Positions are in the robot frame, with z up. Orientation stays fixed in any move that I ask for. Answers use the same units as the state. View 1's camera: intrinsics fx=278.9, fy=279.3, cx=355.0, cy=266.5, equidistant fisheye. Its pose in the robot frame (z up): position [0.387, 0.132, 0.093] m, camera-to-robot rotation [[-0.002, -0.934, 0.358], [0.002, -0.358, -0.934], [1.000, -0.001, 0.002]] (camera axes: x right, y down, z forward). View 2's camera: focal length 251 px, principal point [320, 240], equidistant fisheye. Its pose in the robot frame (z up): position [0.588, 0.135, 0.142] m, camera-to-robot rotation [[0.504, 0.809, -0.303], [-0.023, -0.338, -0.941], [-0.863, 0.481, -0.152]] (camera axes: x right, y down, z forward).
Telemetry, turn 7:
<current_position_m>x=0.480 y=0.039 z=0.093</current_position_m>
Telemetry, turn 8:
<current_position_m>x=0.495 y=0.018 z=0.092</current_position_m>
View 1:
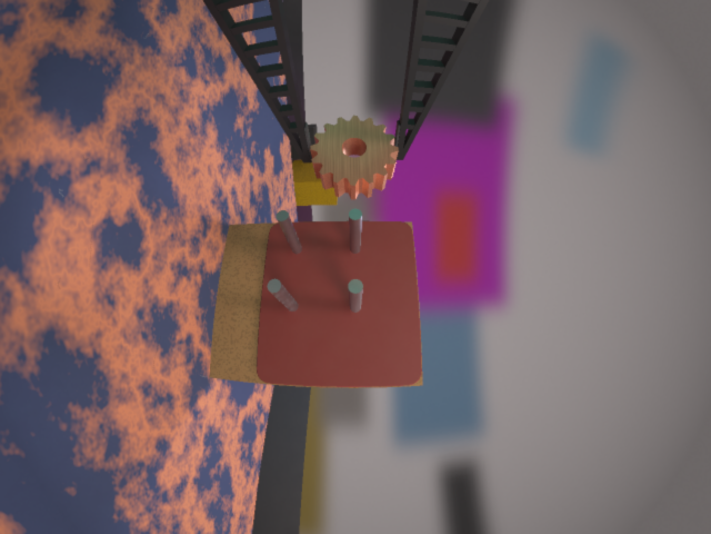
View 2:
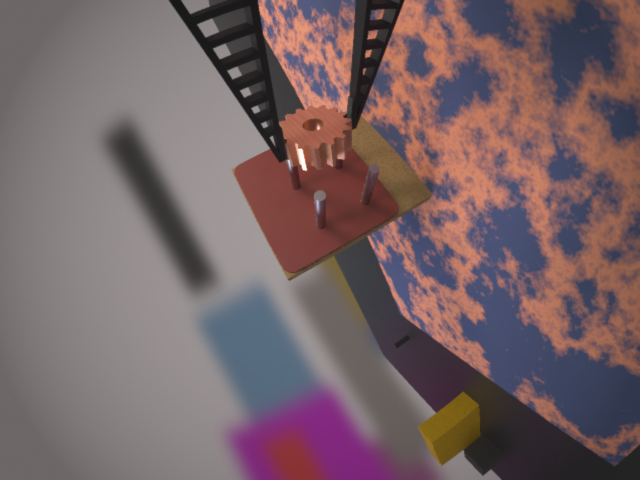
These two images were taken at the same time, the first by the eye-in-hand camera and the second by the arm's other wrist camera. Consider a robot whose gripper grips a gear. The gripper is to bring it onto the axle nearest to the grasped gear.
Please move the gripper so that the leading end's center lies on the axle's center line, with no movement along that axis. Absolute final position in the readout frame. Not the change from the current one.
x=0.498 y=0.018 z=0.093
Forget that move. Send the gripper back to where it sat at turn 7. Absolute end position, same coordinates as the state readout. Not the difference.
x=0.480 y=0.039 z=0.093
